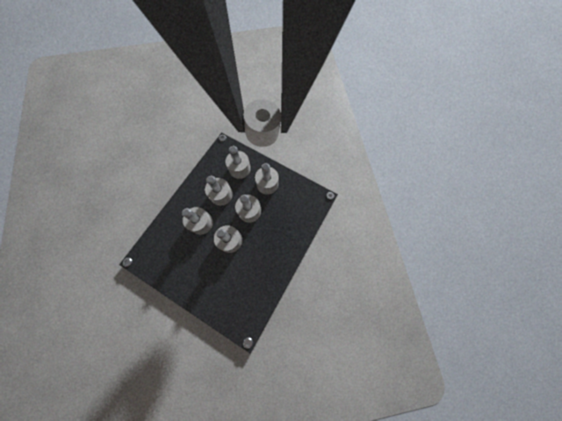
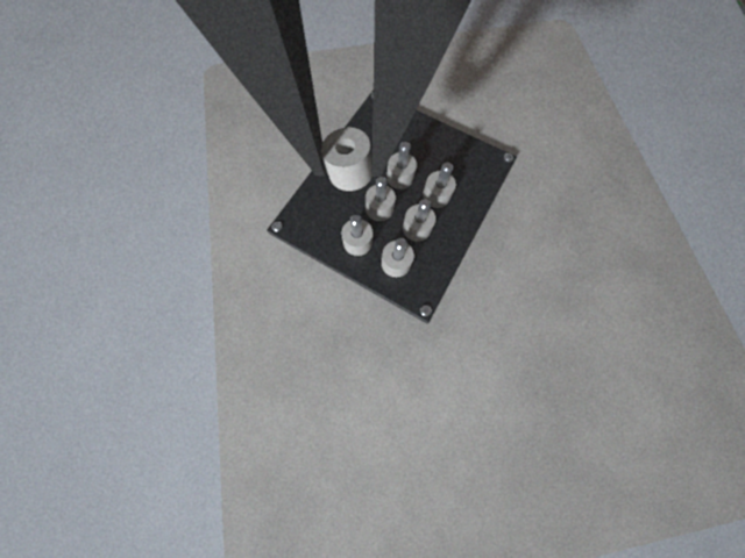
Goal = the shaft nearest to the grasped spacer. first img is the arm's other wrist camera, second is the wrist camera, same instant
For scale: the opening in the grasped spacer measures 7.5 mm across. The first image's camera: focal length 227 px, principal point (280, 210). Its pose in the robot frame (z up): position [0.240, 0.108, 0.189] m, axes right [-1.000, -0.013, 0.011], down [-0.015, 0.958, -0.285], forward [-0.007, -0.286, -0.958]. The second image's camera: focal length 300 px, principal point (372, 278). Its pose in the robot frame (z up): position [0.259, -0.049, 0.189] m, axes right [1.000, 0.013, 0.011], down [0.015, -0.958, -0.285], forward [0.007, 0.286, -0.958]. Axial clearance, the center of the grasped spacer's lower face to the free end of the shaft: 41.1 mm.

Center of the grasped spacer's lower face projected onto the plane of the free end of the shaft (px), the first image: (265, 166)
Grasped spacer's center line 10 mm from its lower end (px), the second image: (347, 155)
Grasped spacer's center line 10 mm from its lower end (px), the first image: (262, 121)
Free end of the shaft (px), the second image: (355, 218)
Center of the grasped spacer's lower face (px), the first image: (261, 132)
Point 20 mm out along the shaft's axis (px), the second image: (354, 199)
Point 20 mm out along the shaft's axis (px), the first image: (263, 152)
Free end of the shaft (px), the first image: (265, 166)
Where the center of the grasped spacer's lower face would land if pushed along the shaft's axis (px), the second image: (355, 218)
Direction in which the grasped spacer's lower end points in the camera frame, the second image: [0.09, 0.32, 0.94]
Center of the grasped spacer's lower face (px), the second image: (351, 172)
